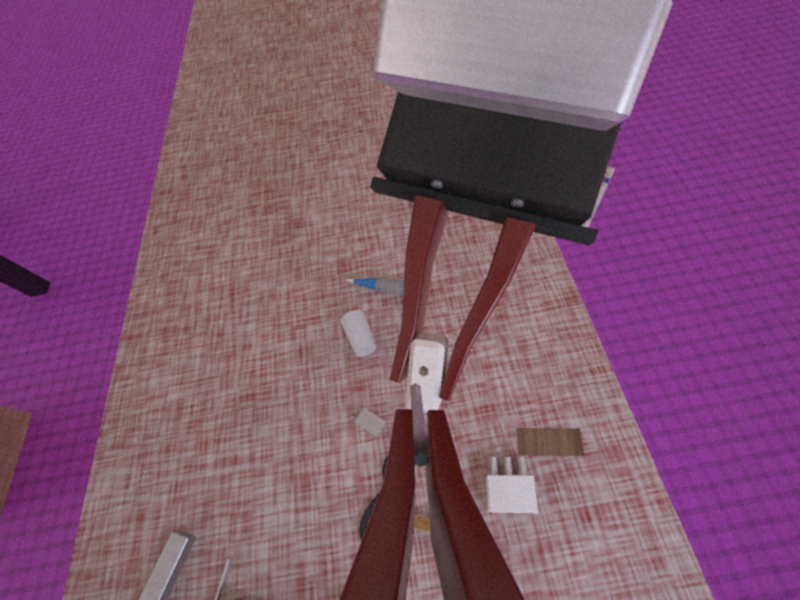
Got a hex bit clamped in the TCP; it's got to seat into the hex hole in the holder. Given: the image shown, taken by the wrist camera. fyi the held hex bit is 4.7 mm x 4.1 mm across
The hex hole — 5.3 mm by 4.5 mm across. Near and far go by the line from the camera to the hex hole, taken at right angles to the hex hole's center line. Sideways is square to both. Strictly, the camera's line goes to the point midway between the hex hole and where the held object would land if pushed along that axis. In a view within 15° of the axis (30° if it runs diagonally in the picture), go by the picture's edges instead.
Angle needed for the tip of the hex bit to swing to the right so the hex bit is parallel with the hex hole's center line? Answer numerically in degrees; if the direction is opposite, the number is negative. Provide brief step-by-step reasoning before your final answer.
Tip at [415, 388]
30 mm back along its center line: [418, 428]
If it were straight, that would be at [393, 423]
The difference has a component of 23.2 px to the right
At about 3.27 px/mm, that's 23.2 / 3.27 = 7.1 mm
Its back end leans asin(7.1 / 30) = 14° that way, so its tip points to the left
Answer: 14
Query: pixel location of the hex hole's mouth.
[423, 371]
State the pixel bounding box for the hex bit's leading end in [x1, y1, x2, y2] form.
[410, 382, 420, 393]
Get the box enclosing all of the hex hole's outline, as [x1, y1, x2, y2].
[418, 365, 428, 376]
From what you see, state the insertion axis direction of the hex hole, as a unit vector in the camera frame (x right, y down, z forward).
[0.25, -0.15, 0.96]
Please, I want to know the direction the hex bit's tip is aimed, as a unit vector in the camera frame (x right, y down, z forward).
[0.00, -0.19, 0.98]
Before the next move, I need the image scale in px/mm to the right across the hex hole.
2.3
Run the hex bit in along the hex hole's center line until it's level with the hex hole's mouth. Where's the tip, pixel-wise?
[425, 371]
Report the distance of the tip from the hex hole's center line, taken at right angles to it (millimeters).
1.1 mm
